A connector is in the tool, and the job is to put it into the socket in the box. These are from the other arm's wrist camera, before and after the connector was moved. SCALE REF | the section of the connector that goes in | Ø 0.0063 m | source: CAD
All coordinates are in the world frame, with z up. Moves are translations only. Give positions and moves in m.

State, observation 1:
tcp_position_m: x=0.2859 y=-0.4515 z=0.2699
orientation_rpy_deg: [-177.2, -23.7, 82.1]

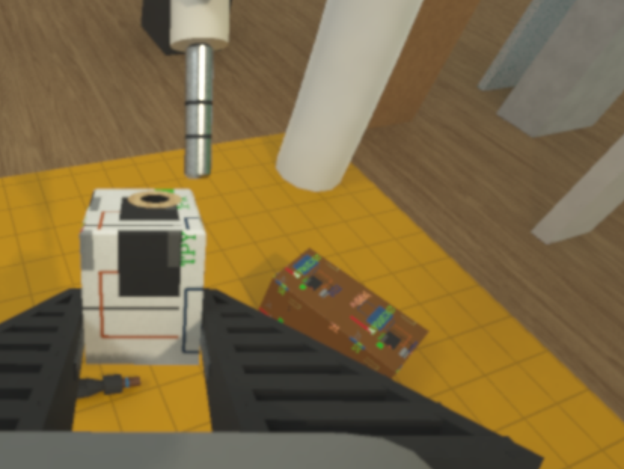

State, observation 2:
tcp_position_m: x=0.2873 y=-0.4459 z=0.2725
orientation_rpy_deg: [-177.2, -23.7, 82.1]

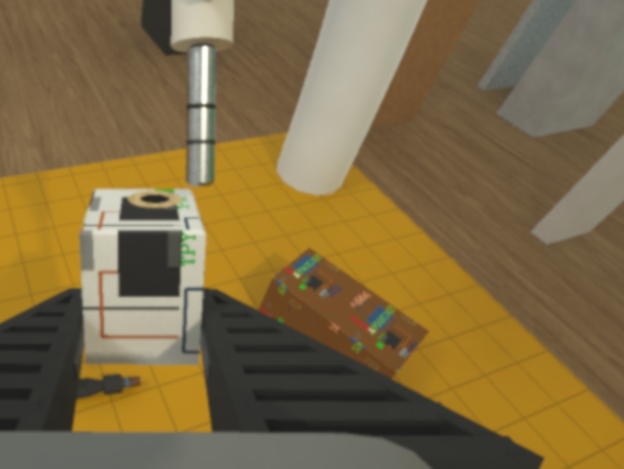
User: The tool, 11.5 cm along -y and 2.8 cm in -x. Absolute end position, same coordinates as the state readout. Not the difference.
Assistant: x=0.2593 y=-0.5609 z=0.2725
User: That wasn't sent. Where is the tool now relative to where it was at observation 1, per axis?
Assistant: x=0.0014 y=0.0056 z=0.0026
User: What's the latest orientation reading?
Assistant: [-177.2, -23.7, 82.1]
